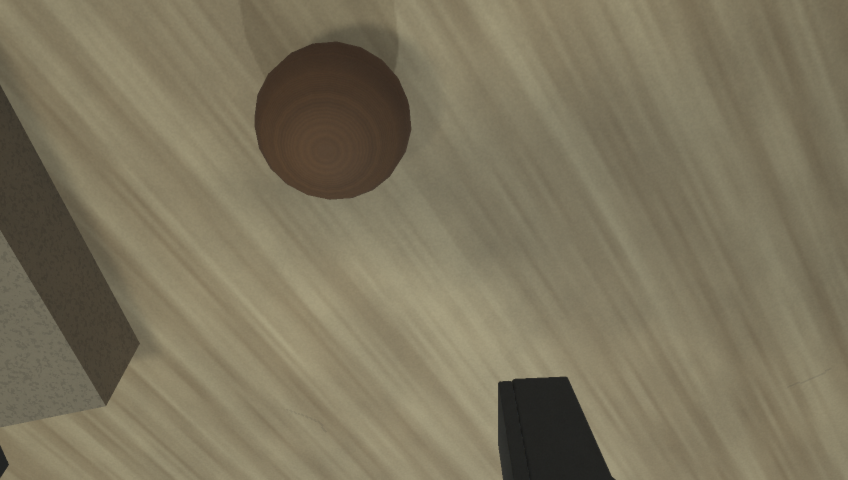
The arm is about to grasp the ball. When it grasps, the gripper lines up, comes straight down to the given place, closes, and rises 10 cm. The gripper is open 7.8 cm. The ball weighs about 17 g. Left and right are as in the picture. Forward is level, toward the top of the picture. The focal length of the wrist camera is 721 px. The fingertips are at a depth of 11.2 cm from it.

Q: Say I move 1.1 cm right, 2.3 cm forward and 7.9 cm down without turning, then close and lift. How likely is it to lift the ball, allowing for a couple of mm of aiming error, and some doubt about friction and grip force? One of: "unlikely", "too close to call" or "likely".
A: too close to call

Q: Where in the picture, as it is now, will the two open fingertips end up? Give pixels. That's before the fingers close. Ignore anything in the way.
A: (185, 118) and (515, 103)

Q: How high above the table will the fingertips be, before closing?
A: 2.5 cm

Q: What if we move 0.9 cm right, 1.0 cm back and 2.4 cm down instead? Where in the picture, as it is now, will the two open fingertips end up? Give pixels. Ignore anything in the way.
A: (121, 381) and (528, 363)

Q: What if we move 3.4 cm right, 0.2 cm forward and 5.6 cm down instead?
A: (276, 242) and (626, 226)

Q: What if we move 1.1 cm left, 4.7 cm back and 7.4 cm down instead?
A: (140, 368) and (422, 356)

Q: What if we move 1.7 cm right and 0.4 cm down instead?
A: (113, 414) and (598, 393)

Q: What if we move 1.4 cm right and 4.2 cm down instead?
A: (168, 286) and (544, 269)
